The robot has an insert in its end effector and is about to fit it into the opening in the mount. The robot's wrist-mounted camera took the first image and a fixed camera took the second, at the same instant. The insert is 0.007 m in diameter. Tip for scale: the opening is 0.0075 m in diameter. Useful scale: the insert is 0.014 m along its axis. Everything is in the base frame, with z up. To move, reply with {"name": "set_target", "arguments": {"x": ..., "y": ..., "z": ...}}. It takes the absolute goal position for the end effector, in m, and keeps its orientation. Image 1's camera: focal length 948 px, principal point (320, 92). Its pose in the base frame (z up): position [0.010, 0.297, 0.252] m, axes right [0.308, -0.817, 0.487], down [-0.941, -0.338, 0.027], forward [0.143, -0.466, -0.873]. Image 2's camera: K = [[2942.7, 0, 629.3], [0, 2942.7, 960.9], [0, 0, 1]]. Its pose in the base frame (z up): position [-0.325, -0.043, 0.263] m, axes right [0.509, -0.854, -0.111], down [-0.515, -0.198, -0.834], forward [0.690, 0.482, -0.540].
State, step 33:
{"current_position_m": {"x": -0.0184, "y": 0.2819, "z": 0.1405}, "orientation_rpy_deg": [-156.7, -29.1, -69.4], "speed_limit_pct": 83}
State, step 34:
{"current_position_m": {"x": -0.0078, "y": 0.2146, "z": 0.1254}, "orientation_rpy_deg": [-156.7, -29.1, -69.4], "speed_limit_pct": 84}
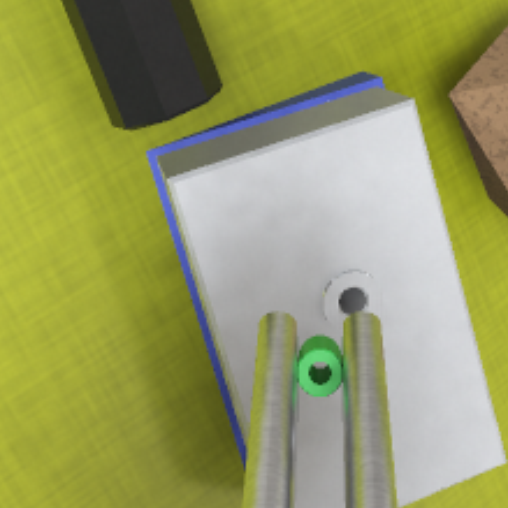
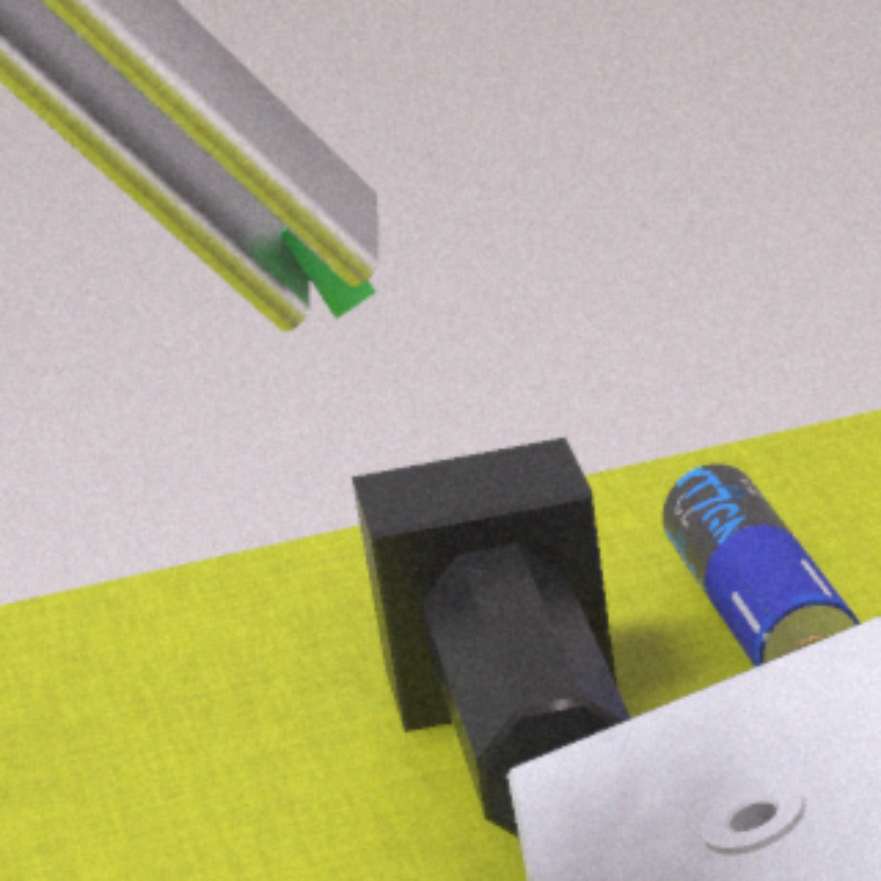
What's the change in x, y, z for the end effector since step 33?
{"x": 0.0106, "y": -0.0673, "z": -0.0151}
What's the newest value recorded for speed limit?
84%
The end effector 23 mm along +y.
{"name": "set_target", "arguments": {"x": -0.0078, "y": 0.2376, "z": 0.1254}}
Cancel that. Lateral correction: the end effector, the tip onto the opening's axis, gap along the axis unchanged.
{"name": "set_target", "arguments": {"x": -0.0165, "y": 0.1783, "z": 0.1317}}
